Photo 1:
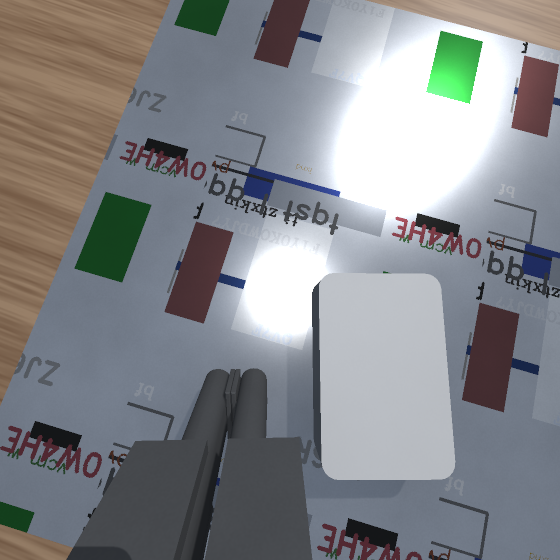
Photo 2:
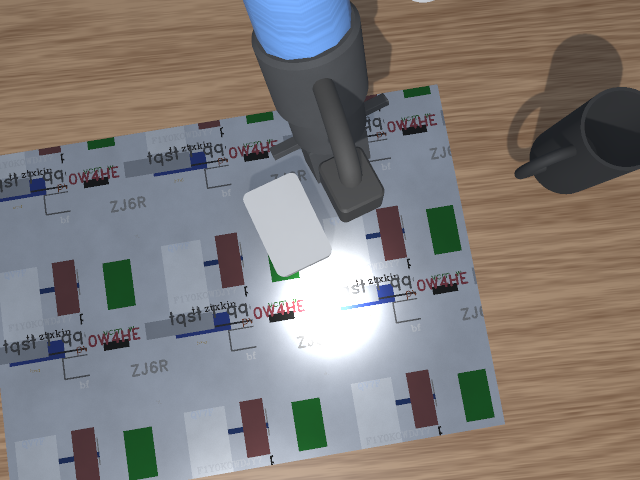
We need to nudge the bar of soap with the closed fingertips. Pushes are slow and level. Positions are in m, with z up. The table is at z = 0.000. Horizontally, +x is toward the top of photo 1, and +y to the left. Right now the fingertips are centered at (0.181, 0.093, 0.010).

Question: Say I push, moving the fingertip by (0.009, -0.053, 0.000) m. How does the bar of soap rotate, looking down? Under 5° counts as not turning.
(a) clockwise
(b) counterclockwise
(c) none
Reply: c

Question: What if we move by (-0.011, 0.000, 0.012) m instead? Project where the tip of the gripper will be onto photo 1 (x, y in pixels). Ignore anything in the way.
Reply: (232, 423)

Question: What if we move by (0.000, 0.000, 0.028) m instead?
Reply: (227, 407)

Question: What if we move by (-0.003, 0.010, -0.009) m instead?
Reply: (218, 393)

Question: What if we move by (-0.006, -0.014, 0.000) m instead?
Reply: (267, 403)

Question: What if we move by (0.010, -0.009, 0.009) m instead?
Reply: (254, 372)
